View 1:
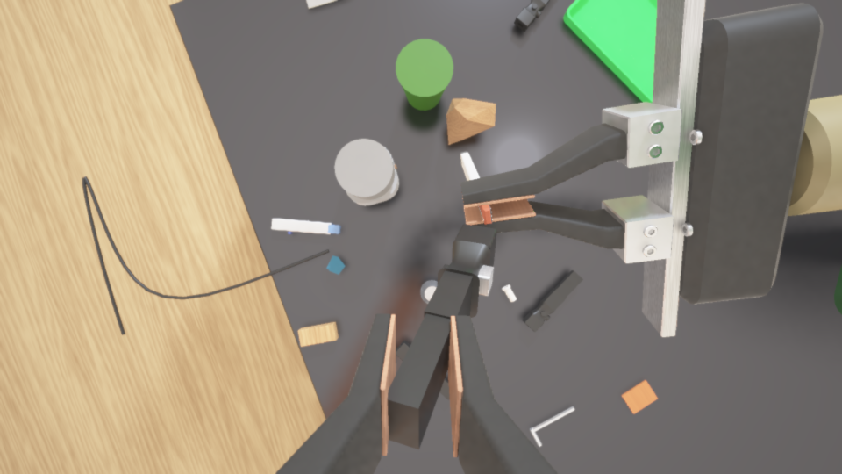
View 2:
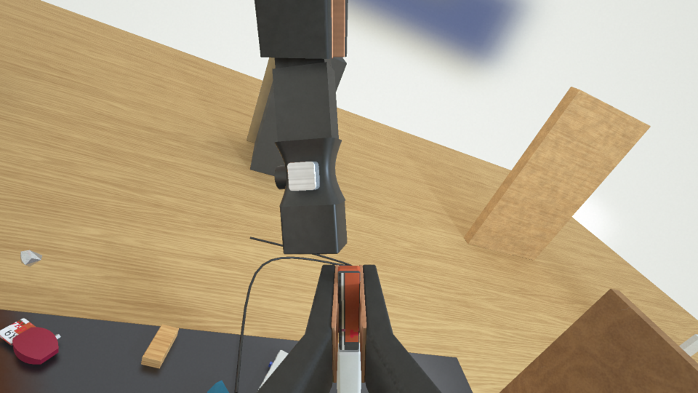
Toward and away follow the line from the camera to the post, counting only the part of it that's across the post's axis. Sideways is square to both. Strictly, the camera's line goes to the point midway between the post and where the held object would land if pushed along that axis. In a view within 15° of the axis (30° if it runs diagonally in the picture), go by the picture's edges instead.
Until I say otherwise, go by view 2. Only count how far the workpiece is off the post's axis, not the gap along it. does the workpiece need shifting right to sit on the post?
yes
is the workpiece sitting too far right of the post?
no
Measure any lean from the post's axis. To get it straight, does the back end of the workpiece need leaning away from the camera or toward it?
Toward the camera
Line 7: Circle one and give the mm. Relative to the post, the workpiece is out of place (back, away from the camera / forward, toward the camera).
Back, away from the camera, 5.5 mm
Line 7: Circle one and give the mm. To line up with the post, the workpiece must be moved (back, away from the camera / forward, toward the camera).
Forward, toward the camera, 5.5 mm
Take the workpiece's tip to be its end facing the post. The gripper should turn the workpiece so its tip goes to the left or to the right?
So the tip goes to the left.
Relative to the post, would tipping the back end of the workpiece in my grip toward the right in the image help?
Yes
